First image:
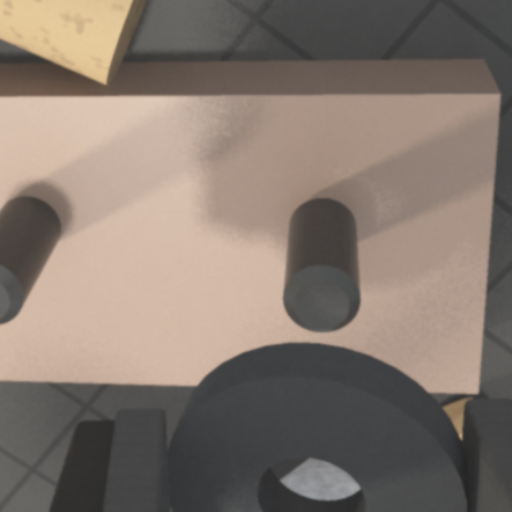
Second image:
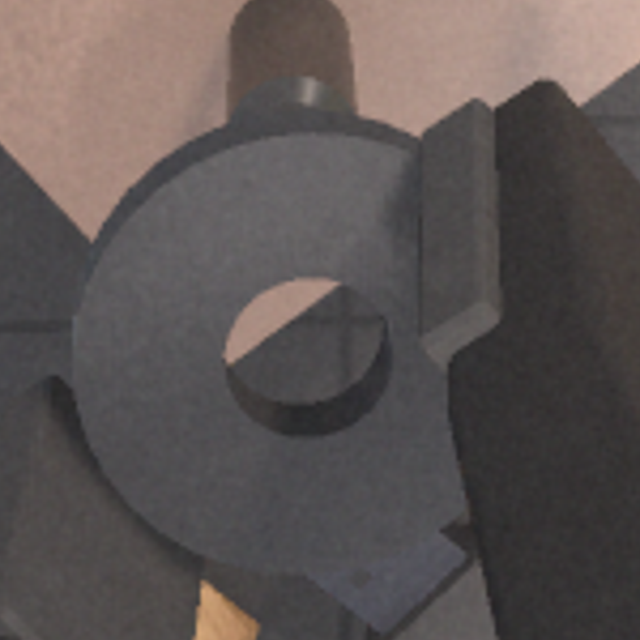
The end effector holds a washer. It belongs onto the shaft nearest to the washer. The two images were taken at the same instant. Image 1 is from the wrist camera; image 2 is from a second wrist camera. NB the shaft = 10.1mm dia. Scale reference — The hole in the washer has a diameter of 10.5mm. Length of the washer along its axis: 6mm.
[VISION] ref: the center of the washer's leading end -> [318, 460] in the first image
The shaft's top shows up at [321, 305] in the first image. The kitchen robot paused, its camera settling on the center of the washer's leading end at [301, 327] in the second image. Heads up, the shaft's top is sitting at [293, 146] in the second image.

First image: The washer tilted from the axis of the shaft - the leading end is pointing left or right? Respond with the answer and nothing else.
right
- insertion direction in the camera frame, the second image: [-0.07, -0.35, 0.93]
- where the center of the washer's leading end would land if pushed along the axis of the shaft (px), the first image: [321, 305]
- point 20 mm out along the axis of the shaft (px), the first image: [320, 401]
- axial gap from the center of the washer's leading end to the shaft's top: 29.7 mm
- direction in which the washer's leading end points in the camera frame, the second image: [-0.14, -0.24, 0.96]
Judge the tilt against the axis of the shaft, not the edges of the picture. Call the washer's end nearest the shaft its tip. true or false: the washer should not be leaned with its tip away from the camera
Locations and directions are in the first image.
false
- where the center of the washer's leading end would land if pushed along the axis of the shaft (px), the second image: [294, 146]
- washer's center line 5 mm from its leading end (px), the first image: [311, 496]
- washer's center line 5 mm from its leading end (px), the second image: [308, 355]
